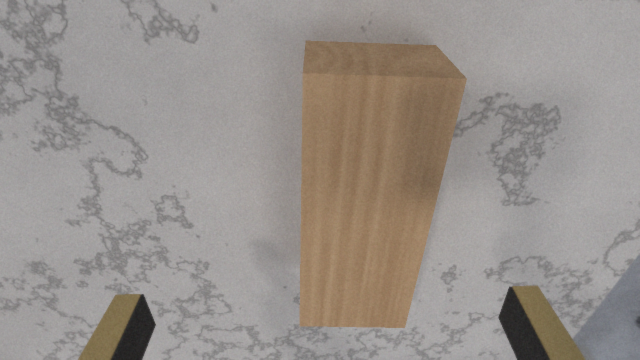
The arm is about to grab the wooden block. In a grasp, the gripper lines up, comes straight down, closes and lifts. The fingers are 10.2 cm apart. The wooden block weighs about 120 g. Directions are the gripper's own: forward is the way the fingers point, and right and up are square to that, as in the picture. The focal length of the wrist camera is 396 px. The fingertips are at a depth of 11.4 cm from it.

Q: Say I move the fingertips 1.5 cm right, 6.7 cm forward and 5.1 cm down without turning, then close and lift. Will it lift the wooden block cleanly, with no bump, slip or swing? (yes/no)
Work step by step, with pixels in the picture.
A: Open fingertips: (252, 264) and (456, 260)
Their height above the table: 0.6 cm
Way in: clear.
The fingers overlap it by 3.0 cm from their tips.
Width at the pads: 4.8 cm
Once gripped, the pads press on it head-on.
Weight: about 120 g
Center of mass: (360, 200), 4.8 cm horizontally from the middle of where it's gripped
The pads can hold that.
Answer: yes

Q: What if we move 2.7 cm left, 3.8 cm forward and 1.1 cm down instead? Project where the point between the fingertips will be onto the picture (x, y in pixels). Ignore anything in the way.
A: (253, 244)

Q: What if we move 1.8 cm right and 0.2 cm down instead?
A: (388, 308)

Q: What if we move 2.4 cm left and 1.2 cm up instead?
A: (237, 280)

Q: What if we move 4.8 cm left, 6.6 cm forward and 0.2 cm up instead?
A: (210, 177)

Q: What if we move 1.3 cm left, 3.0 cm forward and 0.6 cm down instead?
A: (289, 250)

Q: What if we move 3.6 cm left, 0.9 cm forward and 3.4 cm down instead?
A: (226, 348)

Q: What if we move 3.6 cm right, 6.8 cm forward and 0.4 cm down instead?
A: (406, 184)
